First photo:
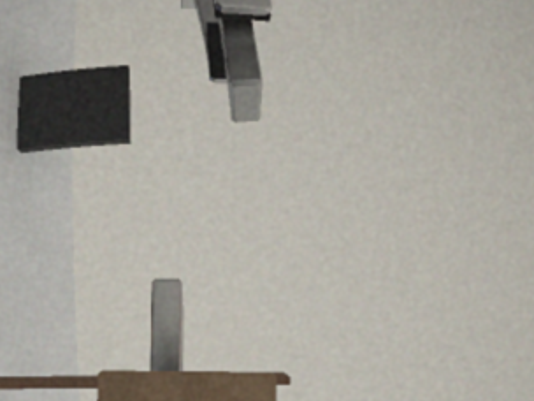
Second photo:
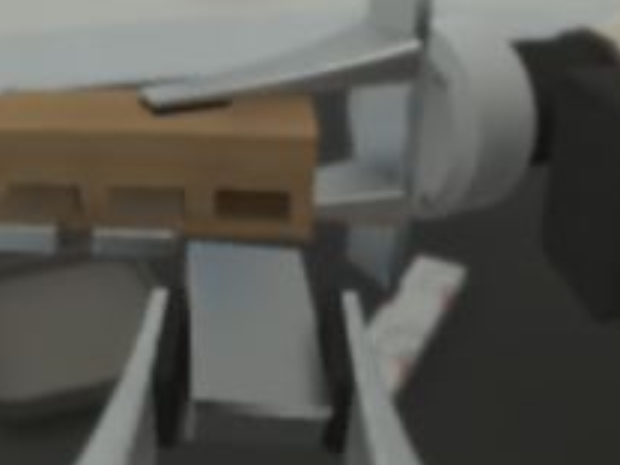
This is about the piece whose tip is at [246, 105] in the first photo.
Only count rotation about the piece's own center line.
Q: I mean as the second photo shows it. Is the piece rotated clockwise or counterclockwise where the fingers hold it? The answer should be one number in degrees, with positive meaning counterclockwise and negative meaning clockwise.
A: -8
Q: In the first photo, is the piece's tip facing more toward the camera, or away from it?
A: Toward
